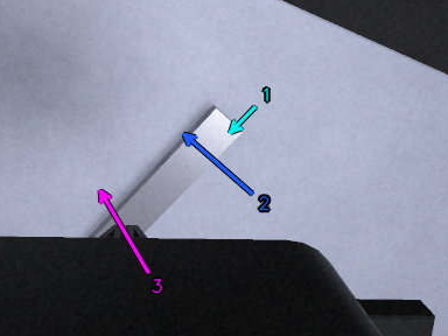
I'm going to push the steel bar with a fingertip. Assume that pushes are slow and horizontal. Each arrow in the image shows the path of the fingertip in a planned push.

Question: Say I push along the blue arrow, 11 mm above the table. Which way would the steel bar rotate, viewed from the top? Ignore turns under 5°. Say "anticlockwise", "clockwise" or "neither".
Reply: anticlockwise
